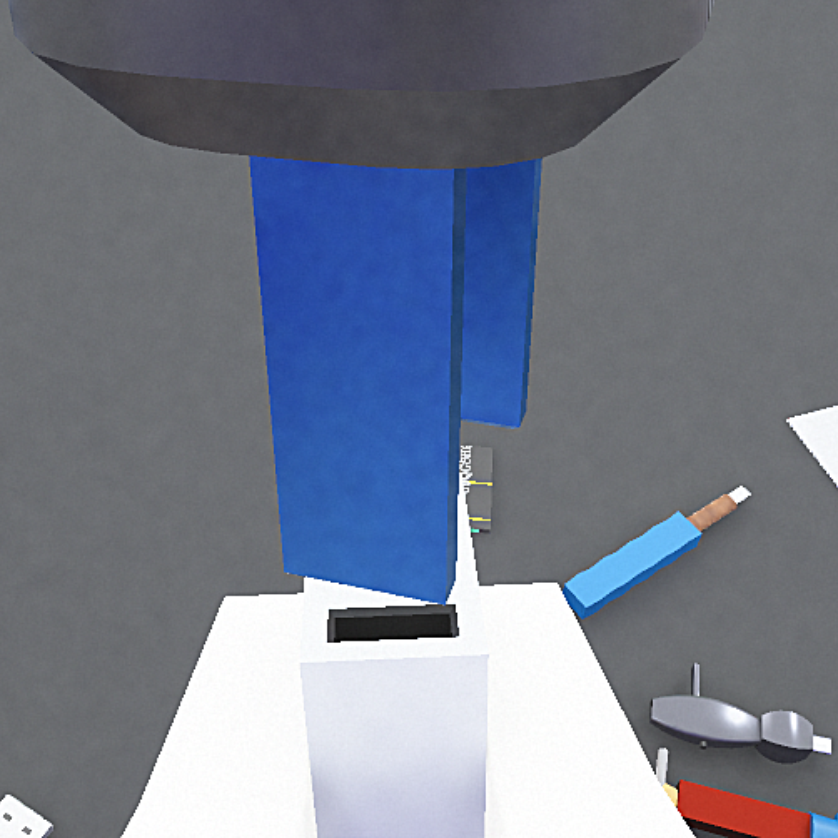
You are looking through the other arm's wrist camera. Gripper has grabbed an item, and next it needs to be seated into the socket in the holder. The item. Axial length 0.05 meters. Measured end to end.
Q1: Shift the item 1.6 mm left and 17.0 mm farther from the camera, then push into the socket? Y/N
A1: No. Turn the item 20° counterclockwise, as seen from its rear end. Then make that move, and slide it straight in.
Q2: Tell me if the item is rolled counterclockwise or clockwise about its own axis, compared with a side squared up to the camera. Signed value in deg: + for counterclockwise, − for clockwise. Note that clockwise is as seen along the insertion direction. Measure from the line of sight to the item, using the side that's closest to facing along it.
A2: -17
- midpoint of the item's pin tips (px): [418, 489]
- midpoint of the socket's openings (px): [389, 556]
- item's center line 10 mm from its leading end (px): [418, 271]
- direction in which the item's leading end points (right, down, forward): [0.01, 0.86, 0.52]
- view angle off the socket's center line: 52°
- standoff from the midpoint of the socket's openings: 16.9 mm
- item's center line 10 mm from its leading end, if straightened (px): [413, 271]
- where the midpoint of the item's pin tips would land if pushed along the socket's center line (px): [424, 764]
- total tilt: 1°
